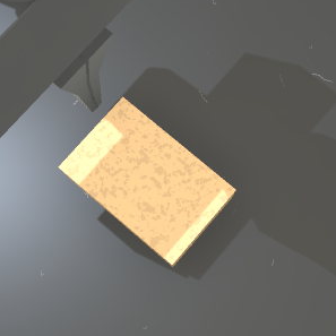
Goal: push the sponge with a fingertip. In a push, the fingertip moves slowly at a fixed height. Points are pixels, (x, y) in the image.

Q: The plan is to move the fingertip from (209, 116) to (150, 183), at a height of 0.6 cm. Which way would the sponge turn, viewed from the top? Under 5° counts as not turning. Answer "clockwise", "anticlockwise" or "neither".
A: neither
